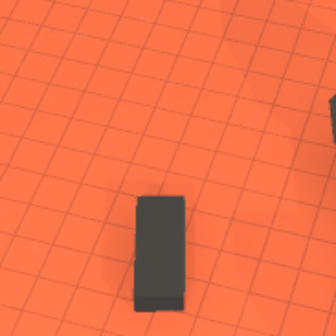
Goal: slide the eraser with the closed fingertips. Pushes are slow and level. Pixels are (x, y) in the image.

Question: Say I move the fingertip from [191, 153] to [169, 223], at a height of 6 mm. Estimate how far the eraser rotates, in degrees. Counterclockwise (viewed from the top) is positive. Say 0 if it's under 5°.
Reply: 0
